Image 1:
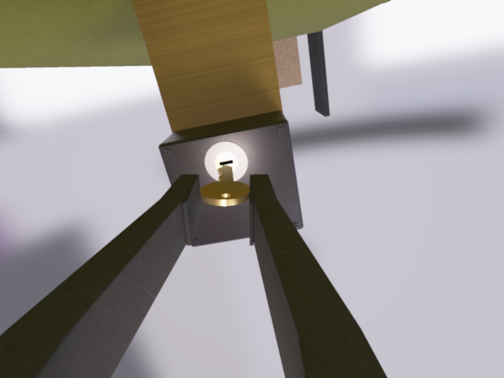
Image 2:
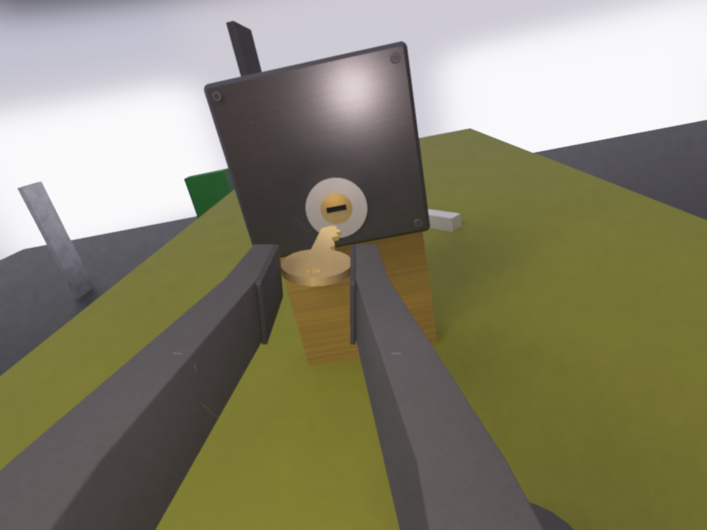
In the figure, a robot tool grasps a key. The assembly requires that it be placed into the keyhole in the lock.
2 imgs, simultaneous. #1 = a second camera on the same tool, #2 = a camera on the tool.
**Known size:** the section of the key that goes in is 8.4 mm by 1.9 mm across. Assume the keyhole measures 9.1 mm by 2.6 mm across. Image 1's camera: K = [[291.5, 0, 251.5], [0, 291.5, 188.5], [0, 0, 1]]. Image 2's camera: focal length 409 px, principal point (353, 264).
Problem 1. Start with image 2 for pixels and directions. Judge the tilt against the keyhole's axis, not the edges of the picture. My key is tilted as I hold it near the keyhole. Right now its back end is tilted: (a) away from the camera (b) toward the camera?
a

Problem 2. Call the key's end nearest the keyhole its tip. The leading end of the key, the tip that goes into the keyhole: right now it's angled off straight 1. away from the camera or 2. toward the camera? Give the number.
2

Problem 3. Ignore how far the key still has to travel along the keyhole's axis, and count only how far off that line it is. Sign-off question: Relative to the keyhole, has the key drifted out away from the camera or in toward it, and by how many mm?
Out away from the camera, 3 mm

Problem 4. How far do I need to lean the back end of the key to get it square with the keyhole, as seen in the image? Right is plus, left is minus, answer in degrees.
5°

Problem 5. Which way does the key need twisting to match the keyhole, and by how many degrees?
Counterclockwise, 11°
